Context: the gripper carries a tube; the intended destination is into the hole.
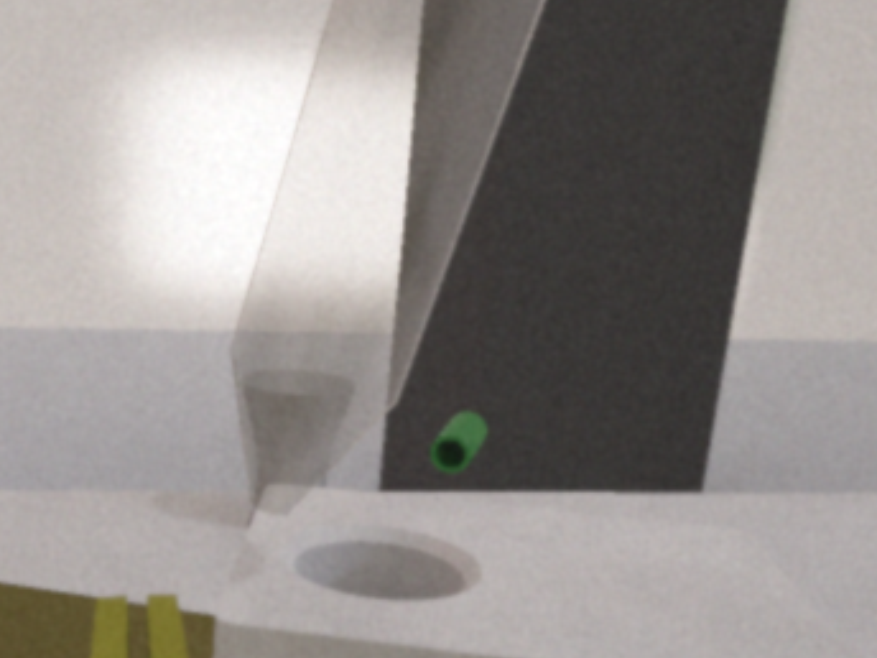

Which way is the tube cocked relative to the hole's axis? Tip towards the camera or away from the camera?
Away
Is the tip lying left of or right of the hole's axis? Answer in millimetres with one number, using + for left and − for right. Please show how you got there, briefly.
Tip at [269, 504], hole at [379, 559]
Gap along the axis ≈ 9.8 mm
Pushed straight in, it lands at [265, 569]
Its miss has a component of 112.9 px left
Scale that way ≈ 6.99 px/mm
Offset = 112.9 / 6.99 = 16.2 mm
=> 16.2
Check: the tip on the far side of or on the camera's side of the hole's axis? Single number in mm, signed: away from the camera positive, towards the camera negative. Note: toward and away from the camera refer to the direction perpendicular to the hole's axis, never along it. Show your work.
Tip at [269, 504], hole at [379, 559]
Gap along the axis ≈ 9.8 mm
Pushed straight in, it lands at [265, 569]
Its miss has a component of 20.8 px towards the camera
Scale that way ≈ 2.59 px/mm
Offset = 20.8 / 2.59 = 8.0 mm
=> -8.0
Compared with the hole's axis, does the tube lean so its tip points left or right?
Left
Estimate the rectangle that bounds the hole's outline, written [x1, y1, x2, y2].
[294, 529, 467, 594]
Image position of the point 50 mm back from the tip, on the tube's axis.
[385, 152]
